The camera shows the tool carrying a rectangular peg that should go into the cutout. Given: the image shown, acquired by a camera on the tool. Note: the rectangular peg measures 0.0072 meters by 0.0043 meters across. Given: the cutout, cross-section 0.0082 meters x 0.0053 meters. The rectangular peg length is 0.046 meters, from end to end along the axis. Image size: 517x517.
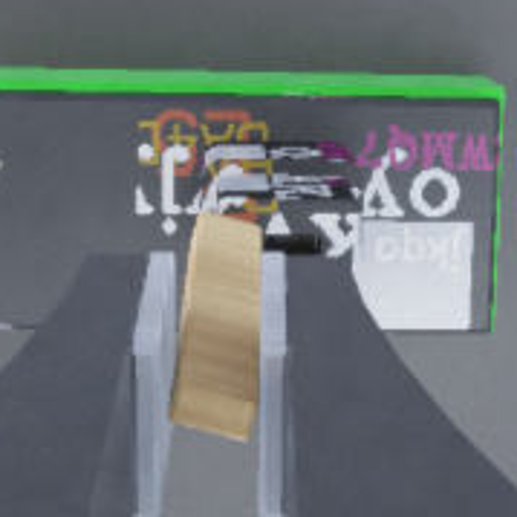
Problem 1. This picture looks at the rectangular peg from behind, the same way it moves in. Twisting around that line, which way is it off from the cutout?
Clockwise.
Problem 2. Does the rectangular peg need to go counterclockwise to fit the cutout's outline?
Yes
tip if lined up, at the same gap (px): (288, 257)
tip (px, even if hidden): (226, 234)
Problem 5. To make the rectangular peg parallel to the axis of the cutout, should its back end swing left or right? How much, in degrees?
right, 2°
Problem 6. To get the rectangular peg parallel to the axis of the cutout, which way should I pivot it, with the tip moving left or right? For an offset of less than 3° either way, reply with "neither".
neither
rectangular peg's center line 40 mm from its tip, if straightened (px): (232, 331)
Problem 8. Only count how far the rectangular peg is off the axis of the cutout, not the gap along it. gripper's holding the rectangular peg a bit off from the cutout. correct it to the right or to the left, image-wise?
to the right
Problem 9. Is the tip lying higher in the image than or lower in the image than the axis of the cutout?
higher
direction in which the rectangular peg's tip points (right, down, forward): [-0.01, -0.25, 0.97]
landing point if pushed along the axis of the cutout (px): (226, 233)
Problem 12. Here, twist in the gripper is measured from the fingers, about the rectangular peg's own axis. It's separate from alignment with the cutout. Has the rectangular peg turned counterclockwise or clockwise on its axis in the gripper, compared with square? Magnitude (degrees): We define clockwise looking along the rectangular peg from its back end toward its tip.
clockwise, 15°
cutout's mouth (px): (288, 257)
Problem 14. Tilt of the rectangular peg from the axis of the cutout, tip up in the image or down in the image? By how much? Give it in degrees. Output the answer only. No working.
up, 7°
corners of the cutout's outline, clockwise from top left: (252, 233), (325, 234), (323, 280), (251, 279)
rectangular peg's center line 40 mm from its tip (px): (215, 383)
